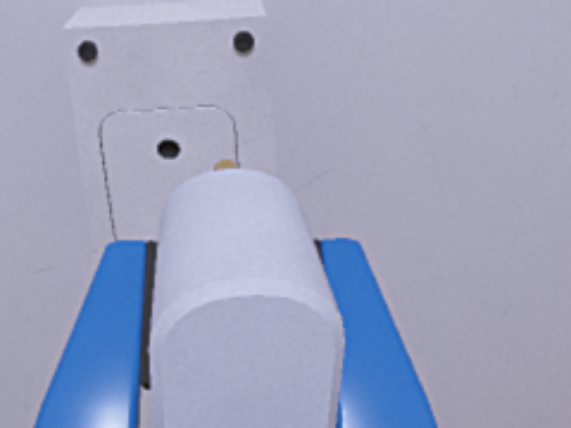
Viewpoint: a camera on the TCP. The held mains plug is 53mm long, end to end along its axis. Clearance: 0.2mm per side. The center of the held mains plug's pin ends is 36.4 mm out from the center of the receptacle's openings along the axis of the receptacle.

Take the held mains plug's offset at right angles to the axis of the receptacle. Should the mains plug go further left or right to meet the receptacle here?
left
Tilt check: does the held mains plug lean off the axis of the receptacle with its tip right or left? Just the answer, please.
left
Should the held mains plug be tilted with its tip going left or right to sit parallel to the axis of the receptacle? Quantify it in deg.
right, 2°
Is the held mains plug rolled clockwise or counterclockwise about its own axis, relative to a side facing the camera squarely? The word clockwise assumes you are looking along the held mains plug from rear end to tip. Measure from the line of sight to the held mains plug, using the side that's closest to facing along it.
clockwise
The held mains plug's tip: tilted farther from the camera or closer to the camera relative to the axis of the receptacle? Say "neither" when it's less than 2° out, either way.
farther
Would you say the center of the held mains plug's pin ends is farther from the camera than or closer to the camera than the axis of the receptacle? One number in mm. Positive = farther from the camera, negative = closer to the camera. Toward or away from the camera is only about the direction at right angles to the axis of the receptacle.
-13.0
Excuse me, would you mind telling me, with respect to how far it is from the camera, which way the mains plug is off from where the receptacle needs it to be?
Too near the camera
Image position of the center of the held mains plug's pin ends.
[225, 213]
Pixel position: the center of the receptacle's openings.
[172, 184]
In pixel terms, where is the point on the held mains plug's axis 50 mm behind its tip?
[245, 385]
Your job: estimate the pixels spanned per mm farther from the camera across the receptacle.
3.6
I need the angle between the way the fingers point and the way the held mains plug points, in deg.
40°
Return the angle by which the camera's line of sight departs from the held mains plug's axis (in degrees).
27°
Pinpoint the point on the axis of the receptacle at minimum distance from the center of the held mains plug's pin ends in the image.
[161, 266]
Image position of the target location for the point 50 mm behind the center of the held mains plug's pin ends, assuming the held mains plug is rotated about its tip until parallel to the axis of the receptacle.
[230, 398]
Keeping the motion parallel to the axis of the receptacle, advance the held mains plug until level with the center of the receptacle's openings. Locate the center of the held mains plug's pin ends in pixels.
[223, 139]
